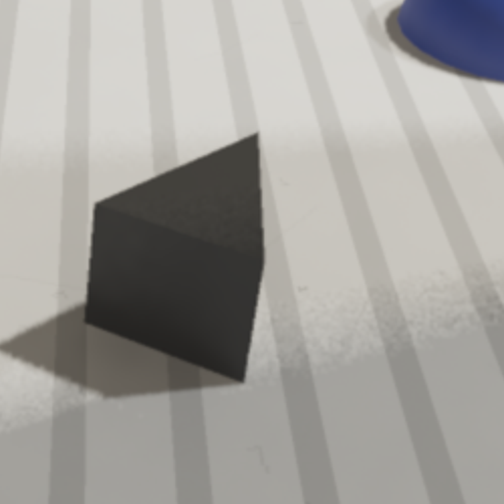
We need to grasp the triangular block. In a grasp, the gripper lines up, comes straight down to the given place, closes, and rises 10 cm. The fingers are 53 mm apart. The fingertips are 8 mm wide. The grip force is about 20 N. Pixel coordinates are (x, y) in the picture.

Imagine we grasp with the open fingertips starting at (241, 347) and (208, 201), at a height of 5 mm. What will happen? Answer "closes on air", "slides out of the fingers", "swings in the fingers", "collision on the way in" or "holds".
collision on the way in
